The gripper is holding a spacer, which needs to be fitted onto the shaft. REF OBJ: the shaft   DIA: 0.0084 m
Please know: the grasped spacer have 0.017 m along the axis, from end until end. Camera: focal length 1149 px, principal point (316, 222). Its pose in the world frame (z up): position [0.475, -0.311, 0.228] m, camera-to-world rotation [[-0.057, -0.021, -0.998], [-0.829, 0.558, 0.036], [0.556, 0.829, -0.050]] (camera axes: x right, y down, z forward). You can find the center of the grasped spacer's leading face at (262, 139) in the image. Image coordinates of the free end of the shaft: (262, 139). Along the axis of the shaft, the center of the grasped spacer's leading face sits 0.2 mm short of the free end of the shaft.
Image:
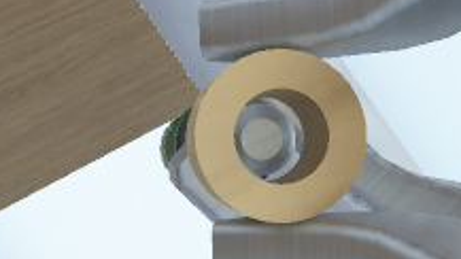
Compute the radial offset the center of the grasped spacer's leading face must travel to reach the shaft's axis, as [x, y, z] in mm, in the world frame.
[0.0, 0.0, 0.0]
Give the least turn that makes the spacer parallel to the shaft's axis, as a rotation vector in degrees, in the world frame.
[0, 0, 0]
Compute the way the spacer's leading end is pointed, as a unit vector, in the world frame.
[-0.97, 0.14, -0.19]
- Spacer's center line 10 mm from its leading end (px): (273, 137)
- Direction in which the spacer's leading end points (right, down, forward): [-0.16, -0.05, 0.98]
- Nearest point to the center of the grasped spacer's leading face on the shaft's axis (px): (262, 139)
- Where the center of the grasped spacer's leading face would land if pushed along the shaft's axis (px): (262, 139)
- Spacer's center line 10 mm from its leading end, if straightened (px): (273, 137)
